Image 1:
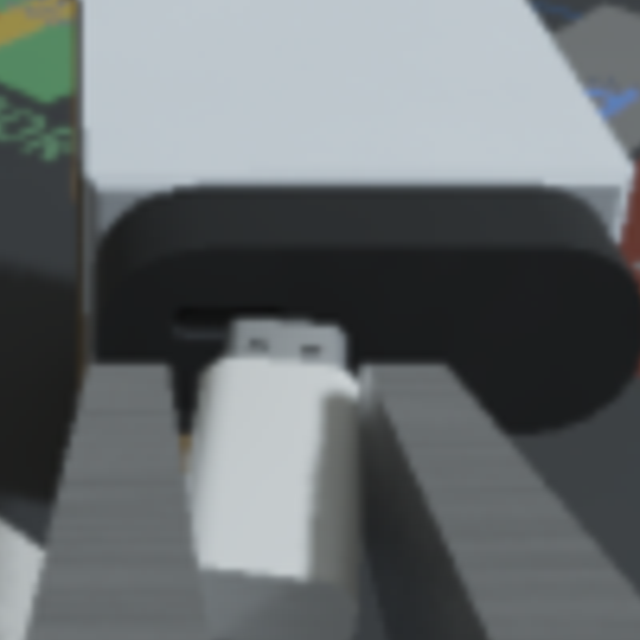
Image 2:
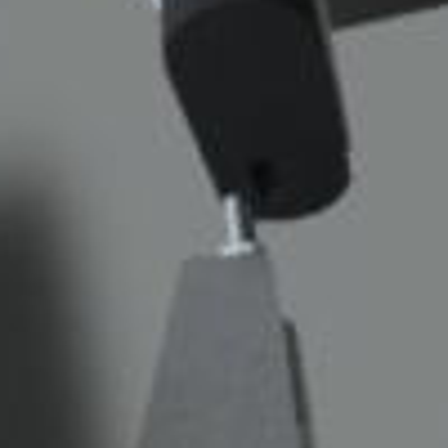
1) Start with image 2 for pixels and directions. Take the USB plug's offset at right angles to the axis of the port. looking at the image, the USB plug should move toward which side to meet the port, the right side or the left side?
the right side

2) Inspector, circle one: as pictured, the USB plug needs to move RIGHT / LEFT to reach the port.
Right

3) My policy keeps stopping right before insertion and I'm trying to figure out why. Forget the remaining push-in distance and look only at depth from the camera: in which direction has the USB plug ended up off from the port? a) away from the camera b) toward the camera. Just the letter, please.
b

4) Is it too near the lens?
Yes

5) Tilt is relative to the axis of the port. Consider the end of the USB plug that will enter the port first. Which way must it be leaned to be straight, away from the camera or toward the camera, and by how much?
Away from the camera, 10°

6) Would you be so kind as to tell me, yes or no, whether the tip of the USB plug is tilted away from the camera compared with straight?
No

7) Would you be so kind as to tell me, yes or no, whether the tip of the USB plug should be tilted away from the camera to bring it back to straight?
Yes
